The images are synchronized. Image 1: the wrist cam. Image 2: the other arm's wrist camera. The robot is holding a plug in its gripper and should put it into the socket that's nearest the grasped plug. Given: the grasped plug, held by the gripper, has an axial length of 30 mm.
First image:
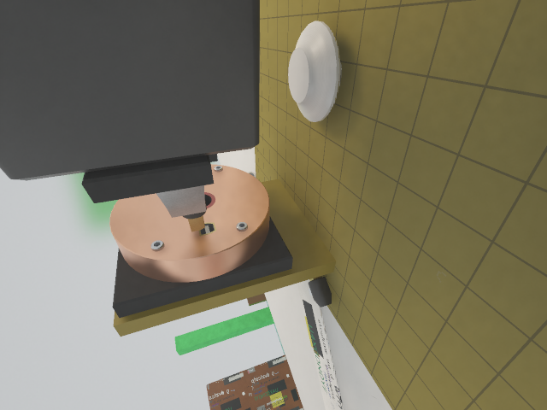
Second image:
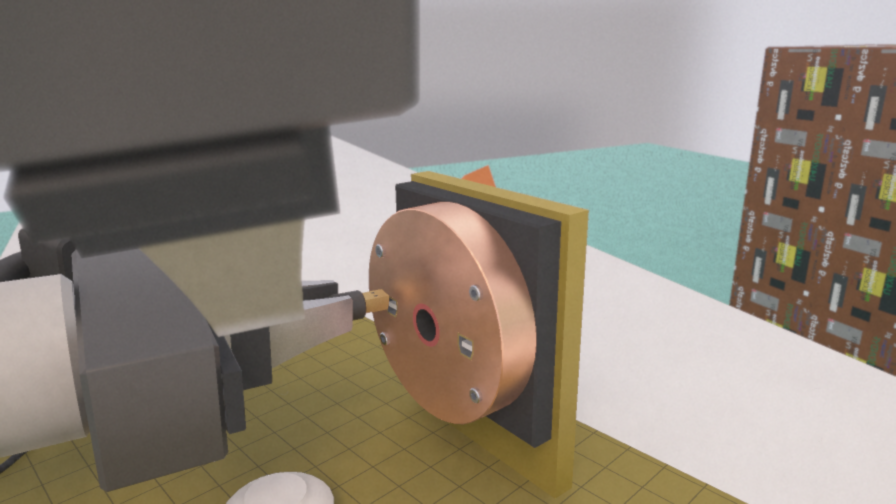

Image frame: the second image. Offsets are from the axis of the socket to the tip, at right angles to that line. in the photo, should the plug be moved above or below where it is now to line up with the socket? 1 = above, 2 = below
2
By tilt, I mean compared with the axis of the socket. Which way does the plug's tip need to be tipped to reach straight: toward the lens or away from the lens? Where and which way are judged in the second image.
Away from the lens, by 7°.
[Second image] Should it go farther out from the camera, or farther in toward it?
Farther out from the camera, 2.5 mm.
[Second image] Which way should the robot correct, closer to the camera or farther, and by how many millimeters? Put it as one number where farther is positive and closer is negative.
+2.5 mm
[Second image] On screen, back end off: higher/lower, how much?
Higher, 6°
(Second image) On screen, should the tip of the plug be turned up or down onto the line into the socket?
up
